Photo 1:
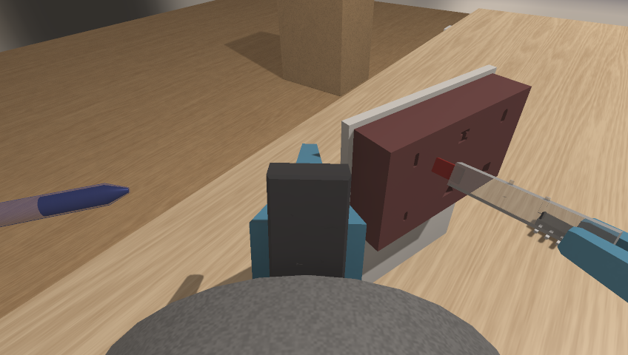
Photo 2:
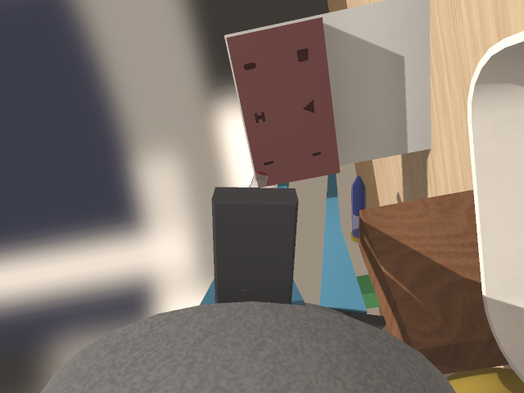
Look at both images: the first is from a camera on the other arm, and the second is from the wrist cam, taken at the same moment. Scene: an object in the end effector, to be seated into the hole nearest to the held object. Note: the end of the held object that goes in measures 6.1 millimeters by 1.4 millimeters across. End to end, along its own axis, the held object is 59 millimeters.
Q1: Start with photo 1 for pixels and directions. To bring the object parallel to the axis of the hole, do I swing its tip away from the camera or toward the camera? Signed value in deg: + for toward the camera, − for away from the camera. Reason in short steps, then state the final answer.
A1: If it were straight, the object would be seen about 64° from end-on
It's seen about 60° from end-on
Its back end leans 64 - 60 = 4° toward the camera, so its tip points away from the camera
Answer: 4
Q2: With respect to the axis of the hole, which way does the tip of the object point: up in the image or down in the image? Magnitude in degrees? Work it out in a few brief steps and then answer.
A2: Tip at [434, 164]
30 mm back along its center line: [509, 198]
If it were straight, that would be at [506, 207]
The difference has a component of 8.6 px up in the image
At about 3.08 px/mm, that's 8.6 / 3.08 = 2.8 mm
Its back end leans asin(2.8 / 30) = 5° that way, so its tip points down in the image
Answer: 5 degrees down
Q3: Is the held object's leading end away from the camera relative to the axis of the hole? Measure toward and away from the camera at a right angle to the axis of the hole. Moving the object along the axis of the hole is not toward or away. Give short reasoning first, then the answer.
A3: Photo 1: tip at [434, 164], hole at [416, 160]
Photo 2: tip at [262, 173], hole at [268, 163]
Let g be the gap along the axis, d the offset away from photo 1's camera, and s the offset downward in photo 1
s ≈ -2.5 mm
In photo 1 it looks 6.7 mm out along the axis: 0.87 g + 0.48 d = 6.7
In photo 2 it looks 6.0 mm out along the axis: 0.3 g - 0.78 d + 0.55 s = 6.0
Solving: g = 10.7 mm, d = -5.4 mm
Answer: no
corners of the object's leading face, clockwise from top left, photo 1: [436, 157], [438, 157], [432, 171], [431, 171]
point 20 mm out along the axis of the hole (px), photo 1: [455, 184]
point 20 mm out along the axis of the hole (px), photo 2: [269, 172]
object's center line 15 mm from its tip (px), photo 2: [259, 180]
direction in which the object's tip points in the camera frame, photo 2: [0.10, -0.39, 0.92]
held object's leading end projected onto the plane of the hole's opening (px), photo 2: [262, 168]
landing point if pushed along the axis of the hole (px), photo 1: [414, 152]
